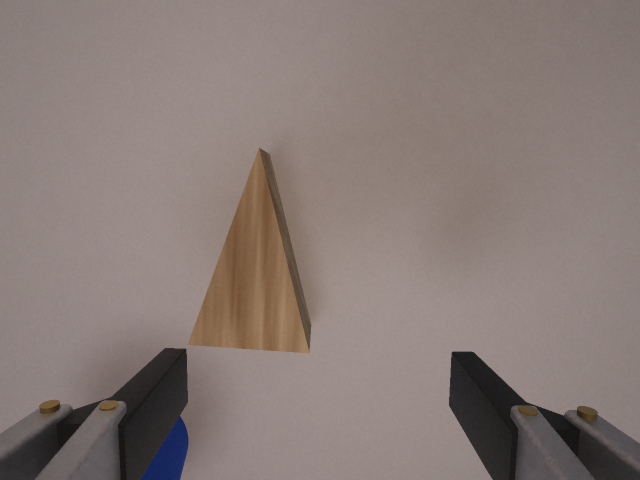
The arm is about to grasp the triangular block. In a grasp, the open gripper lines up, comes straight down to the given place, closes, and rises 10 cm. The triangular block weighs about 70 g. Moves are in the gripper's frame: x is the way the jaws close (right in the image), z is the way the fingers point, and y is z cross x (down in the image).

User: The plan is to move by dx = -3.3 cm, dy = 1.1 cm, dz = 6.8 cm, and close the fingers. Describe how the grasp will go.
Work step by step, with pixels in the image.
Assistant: Open fingertips: (163, 339) and (347, 341)
Their height above the table: 2.3 cm
Way in: clear.
The fingers overlap it by 1.9 cm from their tips.
Width at the pads: 5.7 cm
Once gripped, the pads press on it head-on.
Weight: about 70 g
Center of mass: (258, 275), 3.0 cm horizontally from the middle of where it's gripped
The pads can hold that.
Answer: It's held firmly, and lifts cleanly.

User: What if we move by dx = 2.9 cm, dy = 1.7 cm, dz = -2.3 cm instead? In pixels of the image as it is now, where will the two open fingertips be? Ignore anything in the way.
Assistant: (256, 461) and (559, 464)
